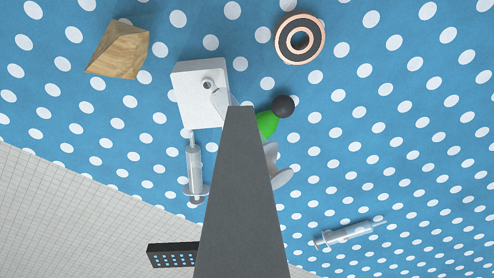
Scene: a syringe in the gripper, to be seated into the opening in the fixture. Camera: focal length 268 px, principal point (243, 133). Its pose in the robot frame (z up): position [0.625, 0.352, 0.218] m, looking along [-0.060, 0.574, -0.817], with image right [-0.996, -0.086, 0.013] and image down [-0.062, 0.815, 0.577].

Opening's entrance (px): (207, 85)
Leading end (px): (207, 78)
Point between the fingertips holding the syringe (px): (240, 127)
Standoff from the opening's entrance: 6 mm
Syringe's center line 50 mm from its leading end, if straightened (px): (198, 114)
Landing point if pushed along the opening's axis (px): (208, 75)

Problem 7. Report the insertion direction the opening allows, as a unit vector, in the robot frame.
[0.00, 0.00, -1.00]

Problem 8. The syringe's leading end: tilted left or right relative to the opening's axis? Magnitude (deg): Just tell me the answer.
Left, 31.8°

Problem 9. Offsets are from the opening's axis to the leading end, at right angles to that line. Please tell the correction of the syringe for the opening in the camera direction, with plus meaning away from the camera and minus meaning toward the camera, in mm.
+8 mm

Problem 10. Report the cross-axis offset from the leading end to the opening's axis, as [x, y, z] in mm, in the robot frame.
[0.6, 8.5, 0.0]

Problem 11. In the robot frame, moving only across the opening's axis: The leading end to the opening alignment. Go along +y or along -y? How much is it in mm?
+y, 9 mm

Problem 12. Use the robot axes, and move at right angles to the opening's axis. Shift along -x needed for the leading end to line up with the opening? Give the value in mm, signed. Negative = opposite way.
-1

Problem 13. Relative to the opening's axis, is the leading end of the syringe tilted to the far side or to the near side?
Near side

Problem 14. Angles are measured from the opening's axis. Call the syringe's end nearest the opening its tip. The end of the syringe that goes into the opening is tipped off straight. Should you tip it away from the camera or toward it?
away
